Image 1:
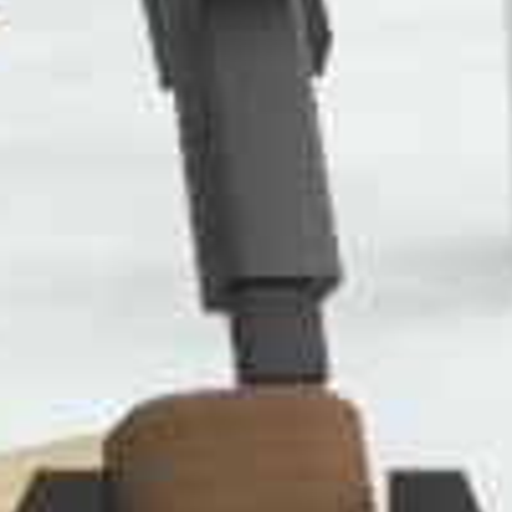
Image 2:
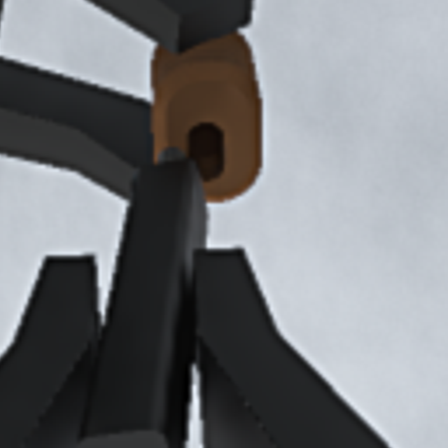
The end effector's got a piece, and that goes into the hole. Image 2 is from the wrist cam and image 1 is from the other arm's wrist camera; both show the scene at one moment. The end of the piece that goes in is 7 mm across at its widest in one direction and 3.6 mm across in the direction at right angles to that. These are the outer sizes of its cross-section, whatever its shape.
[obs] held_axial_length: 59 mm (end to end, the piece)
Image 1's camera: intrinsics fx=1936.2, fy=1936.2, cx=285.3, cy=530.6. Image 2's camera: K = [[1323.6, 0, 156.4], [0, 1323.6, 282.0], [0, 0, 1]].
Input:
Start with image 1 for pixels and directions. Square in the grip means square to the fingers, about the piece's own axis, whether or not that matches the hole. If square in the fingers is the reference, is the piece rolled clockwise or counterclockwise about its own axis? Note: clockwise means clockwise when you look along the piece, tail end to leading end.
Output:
counterclockwise
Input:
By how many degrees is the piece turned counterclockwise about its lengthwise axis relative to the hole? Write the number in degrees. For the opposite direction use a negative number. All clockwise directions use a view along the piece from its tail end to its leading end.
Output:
10
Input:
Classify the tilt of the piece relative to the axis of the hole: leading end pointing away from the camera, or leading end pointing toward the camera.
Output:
away
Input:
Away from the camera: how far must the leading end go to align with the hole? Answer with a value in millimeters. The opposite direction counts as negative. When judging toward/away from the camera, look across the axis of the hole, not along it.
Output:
3.4
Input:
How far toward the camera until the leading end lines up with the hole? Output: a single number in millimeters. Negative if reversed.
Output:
-3.4
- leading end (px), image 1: (284,383)
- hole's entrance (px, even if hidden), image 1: (248,411)
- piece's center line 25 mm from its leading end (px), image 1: (239,64)
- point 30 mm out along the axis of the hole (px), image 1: (197,57)
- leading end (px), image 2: (175,171)
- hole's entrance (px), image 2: (206,152)
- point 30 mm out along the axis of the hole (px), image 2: (219,278)
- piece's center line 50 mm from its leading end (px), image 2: (138,414)
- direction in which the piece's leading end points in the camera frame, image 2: [0.08, -0.51, 0.86]
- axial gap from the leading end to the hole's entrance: 0.4 mm
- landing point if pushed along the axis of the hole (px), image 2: (175,169)
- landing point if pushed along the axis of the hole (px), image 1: (285,387)
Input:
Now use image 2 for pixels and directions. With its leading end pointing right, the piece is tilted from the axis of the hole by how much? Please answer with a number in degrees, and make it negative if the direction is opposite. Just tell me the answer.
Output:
5
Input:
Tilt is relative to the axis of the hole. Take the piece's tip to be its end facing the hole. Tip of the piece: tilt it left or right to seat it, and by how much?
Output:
Left by 5°
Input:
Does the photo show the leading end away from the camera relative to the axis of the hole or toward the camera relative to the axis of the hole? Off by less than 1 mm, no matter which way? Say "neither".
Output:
away
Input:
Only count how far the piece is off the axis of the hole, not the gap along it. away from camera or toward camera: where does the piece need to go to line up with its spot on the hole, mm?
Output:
toward camera, 2.0 mm
